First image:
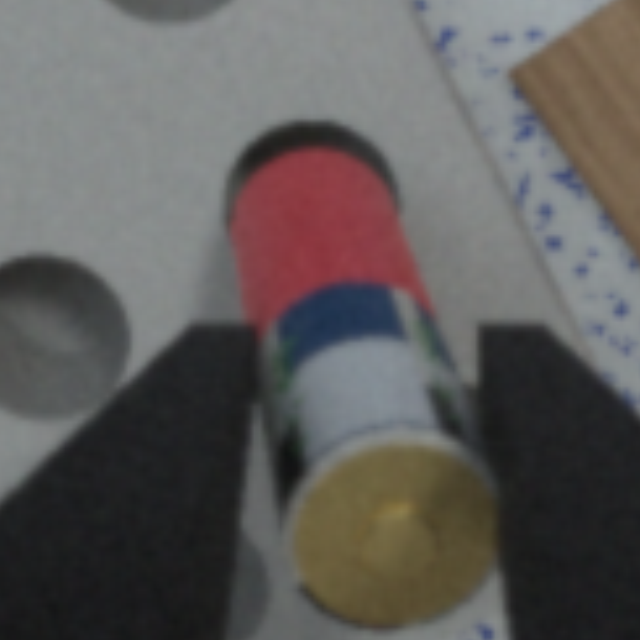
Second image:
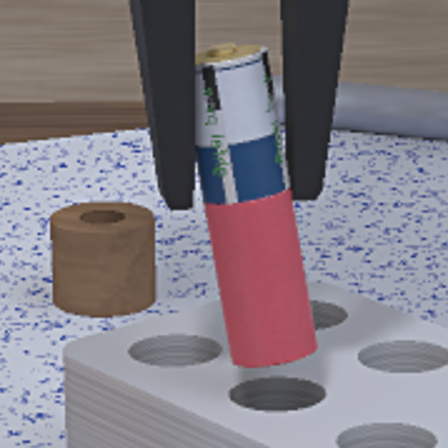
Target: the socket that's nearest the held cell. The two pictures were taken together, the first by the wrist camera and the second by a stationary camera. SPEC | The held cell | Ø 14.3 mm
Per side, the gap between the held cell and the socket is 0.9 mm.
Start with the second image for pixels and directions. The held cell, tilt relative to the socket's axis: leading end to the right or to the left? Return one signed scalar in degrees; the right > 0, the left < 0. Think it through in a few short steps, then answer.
Leading end at (274, 356)
50 mm back along its center line: (222, 54)
If it were straight, that would be at (271, 57)
The difference has a component of 49.4 px to the left
At about 6.33 px/mm, that's 49.4 / 6.33 = 7.8 mm
Its tail end leans asin(7.8 / 50) = 9° that way, so its leading end points to the right
So: 9
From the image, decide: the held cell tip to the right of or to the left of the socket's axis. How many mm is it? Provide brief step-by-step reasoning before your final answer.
Leading end at (274, 356), socket at (277, 394)
Gap along the axis ≈ 6.6 mm
Pushed straight in, it lands at (275, 394)
Its miss has a component of 2.0 px to the left
Scale that way ≈ 6.1 px/mm
Offset = 2.0 / 6.1 = 0.3 mm
So: 0.3 mm left
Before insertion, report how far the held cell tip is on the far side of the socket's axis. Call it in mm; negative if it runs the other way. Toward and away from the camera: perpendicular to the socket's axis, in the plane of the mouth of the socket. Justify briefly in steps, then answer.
The second image: leading end at (274, 356), socket at (277, 394)
The first image: leading end at (313, 225), socket at (311, 206)
Let g be the gap along the axis, d the offset away from the second image's camera, and s the offset to the right in the second image
s ≈ -0.3 mm
In the second image it looks 6.2 mm out along the axis: 0.94 g + 0.35 d = 6.2
In the first image it looks 1.6 mm out along the axis: 0.25 g + 0.96 d - 0.08 s = 1.6
Solving: g = 6.6 mm, d = -0.1 mm
So: -0.1
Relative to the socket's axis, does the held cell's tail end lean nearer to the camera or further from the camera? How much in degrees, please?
6° further
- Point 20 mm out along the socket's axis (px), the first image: (304, 268)
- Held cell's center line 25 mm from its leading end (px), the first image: (348, 354)
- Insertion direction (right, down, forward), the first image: [0.00, -0.20, 0.98]
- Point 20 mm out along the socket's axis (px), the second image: (276, 278)
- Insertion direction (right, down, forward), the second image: [0.01, 0.92, 0.40]
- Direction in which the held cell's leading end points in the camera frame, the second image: [0.16, 0.94, 0.29]
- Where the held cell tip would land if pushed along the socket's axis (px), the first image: (315, 206)
